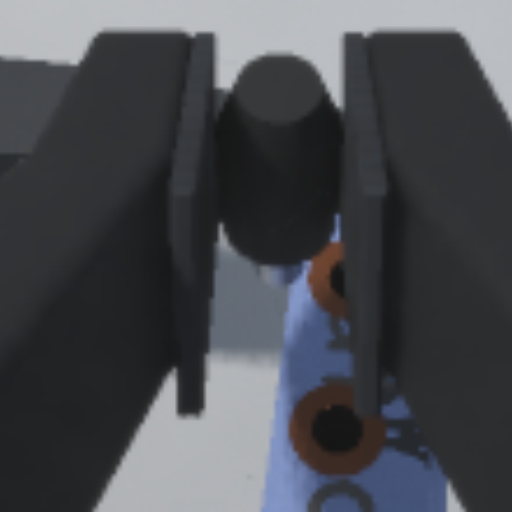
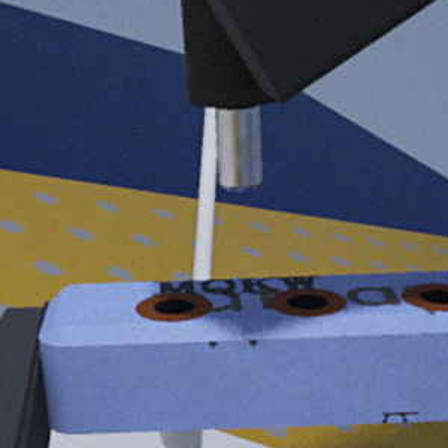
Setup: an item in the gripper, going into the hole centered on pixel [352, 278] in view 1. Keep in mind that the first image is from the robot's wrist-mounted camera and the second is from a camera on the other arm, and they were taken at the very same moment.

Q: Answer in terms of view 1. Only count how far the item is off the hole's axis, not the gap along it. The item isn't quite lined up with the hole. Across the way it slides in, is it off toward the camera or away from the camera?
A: toward
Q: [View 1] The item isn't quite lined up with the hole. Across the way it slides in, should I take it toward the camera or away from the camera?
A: away
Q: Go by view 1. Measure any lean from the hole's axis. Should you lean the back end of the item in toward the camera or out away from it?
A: toward
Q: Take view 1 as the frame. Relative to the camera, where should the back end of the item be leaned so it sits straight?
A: Toward the camera
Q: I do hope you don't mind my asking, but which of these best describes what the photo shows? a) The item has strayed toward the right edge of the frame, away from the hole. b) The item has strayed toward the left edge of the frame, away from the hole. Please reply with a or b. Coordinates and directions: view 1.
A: b
